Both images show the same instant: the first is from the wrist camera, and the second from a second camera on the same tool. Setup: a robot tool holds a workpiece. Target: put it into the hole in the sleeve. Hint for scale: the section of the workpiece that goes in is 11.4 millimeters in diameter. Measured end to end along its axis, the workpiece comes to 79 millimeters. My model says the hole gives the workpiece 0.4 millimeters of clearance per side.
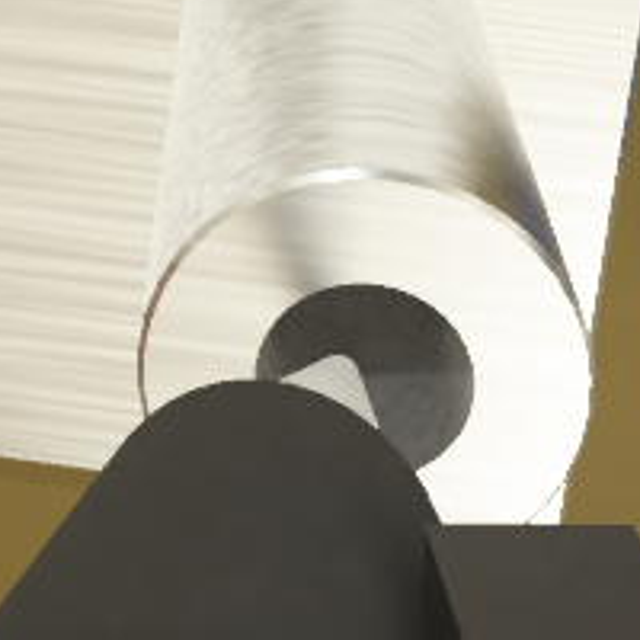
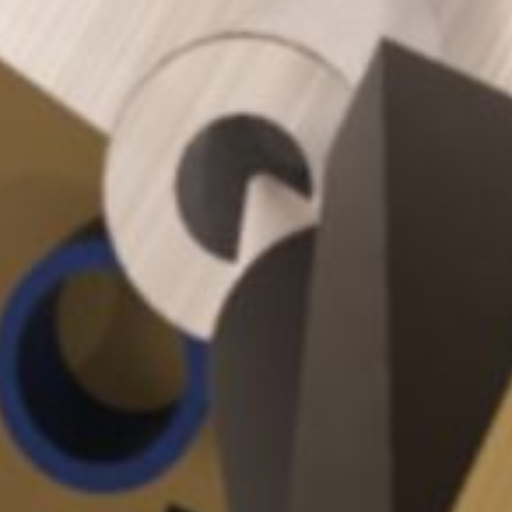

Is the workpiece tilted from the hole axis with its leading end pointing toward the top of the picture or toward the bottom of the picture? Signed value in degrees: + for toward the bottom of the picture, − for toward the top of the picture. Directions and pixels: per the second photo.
-1
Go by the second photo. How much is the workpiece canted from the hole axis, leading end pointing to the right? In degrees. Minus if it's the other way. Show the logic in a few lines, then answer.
Leading end at (262, 188)
10 mm back along its center line: (281, 234)
If it were straight, that would be at (229, 234)
The difference has a component of 49.7 px to the right
At about 13.41 px/mm, that's 49.7 / 13.41 = 3.7 mm
Its back end leans asin(3.7 / 10) = 22° that way, so its leading end points to the left
Final answer: -22
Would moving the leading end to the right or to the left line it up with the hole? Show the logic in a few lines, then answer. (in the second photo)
Leading end at (262, 188), hole at (243, 187)
Gap along the axis ≈ 2.0 mm
Pushed straight in, it lands at (268, 180)
Its miss has a component of 25.0 px to the right
Scale that way ≈ 11.53 px/mm
Offset = 25.0 / 11.53 = 2.2 mm
Final answer: left
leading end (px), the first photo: (338, 377)
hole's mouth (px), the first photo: (363, 383)
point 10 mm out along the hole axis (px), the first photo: (377, 512)
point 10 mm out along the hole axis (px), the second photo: (208, 232)
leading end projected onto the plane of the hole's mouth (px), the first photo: (337, 354)
